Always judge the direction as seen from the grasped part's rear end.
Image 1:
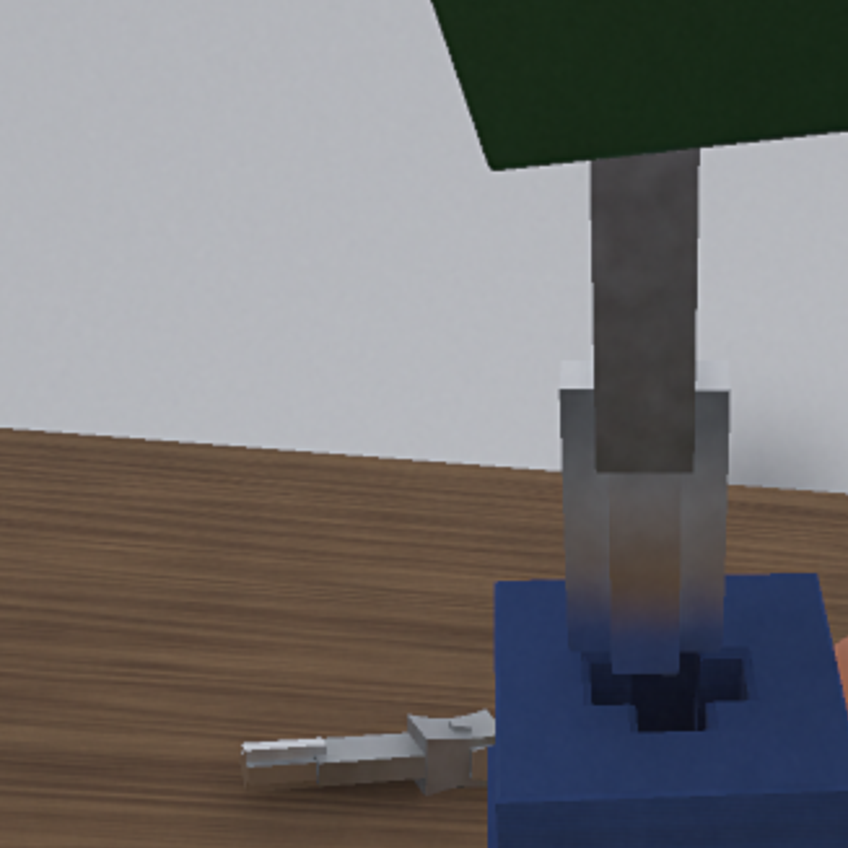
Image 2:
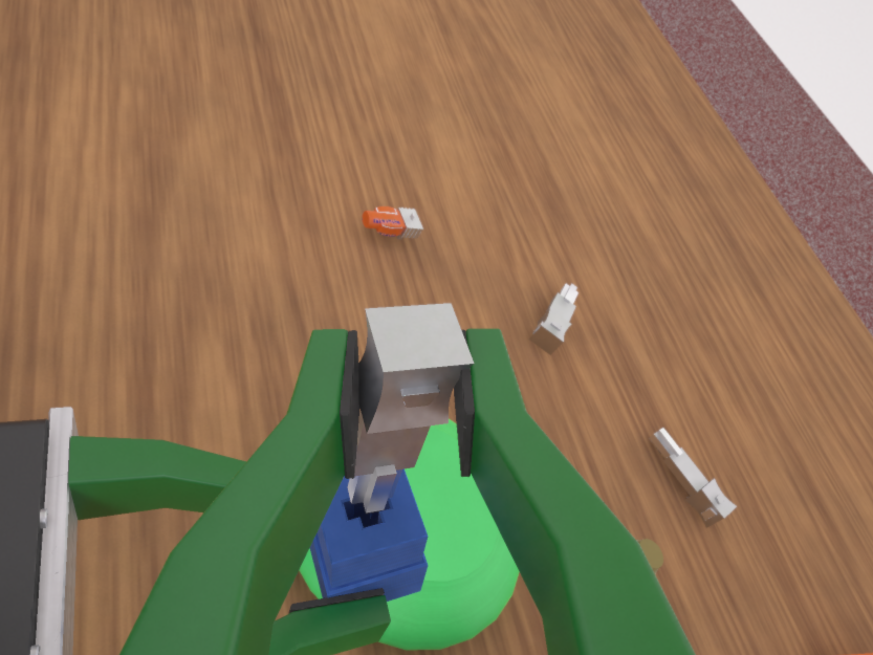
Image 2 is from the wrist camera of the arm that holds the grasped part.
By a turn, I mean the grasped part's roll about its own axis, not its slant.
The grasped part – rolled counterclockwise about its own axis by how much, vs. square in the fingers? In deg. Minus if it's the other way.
14
